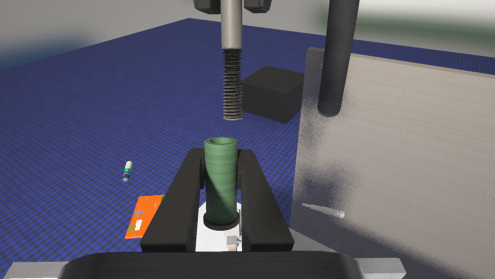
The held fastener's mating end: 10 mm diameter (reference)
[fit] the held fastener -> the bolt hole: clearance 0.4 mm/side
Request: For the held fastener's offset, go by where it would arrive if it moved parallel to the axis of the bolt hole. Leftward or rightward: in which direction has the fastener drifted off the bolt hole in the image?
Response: Rightward
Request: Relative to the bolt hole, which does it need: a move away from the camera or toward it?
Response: toward
